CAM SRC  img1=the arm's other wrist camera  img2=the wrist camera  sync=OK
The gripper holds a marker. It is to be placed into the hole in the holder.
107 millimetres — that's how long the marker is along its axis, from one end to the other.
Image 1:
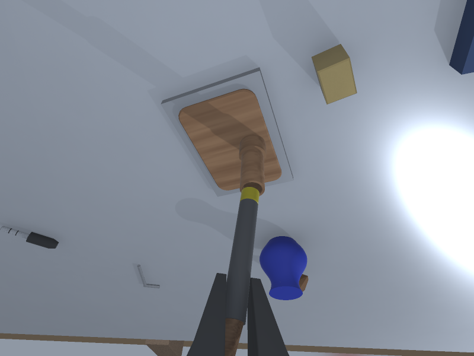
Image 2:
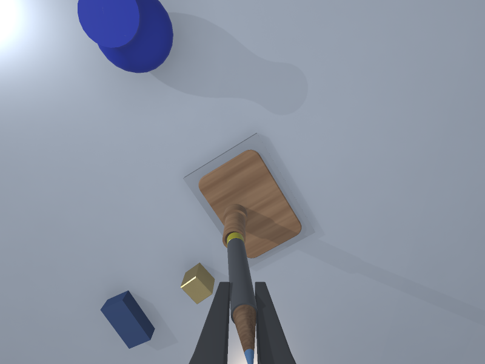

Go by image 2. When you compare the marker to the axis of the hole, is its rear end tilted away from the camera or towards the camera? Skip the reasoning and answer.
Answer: towards

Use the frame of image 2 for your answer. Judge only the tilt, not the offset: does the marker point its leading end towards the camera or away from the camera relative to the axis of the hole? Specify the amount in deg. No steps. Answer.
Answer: away, 4 degrees

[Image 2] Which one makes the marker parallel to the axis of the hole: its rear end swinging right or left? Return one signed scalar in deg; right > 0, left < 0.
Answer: -4

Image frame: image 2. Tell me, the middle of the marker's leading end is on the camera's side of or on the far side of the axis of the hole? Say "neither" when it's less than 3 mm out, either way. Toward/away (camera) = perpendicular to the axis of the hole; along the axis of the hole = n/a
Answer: neither

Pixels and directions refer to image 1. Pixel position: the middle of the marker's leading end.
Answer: (250, 191)

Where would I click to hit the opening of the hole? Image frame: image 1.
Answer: (252, 189)

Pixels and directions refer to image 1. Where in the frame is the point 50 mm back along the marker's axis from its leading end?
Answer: (240, 262)

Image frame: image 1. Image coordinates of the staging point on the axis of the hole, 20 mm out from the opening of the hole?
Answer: (251, 213)

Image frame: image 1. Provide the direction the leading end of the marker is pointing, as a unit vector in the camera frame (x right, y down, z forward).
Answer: [0.14, -0.72, 0.68]

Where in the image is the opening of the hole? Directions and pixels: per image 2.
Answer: (233, 239)

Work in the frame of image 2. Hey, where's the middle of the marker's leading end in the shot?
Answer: (235, 239)

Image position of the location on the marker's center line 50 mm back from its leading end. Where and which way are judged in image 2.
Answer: (239, 277)

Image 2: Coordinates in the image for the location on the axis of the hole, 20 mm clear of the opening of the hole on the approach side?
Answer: (232, 254)

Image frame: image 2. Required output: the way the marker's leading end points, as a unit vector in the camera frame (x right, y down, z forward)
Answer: [-0.08, -0.21, 0.98]

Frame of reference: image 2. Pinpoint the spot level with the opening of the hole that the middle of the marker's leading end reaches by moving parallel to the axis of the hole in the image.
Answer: (235, 238)

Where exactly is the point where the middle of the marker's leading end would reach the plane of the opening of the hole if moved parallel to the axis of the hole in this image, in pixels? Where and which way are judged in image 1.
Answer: (250, 190)

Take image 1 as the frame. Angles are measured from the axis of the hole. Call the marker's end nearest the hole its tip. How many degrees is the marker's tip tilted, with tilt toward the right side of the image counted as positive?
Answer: 5°

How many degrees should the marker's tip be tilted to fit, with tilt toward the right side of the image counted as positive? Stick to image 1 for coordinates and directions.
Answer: -5°
